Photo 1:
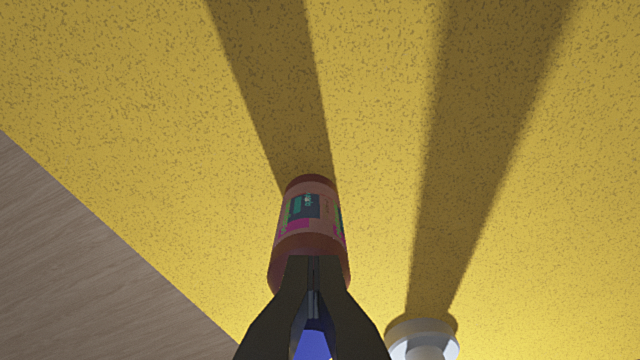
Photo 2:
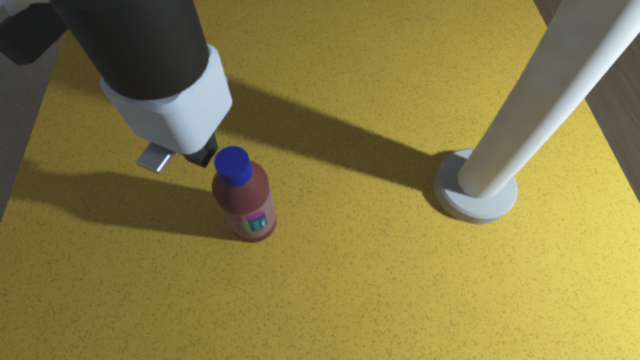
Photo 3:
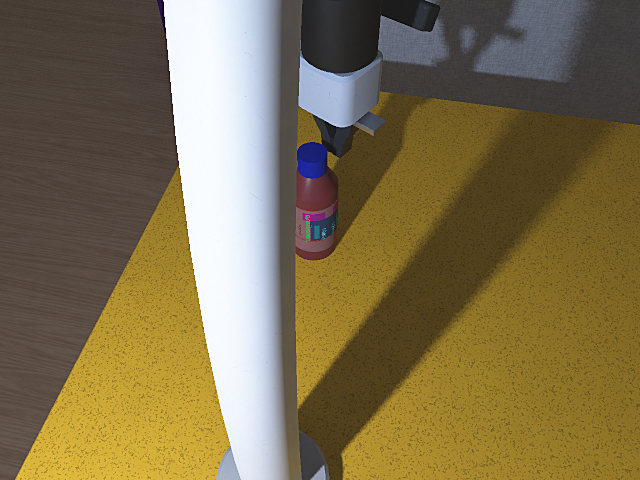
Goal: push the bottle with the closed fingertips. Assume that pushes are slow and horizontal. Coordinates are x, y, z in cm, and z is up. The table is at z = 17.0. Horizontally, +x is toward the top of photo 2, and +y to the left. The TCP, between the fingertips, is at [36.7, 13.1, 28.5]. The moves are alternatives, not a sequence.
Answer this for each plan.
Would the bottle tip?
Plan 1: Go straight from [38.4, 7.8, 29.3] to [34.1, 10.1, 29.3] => Yes
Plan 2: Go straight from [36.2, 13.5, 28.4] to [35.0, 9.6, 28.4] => Yes
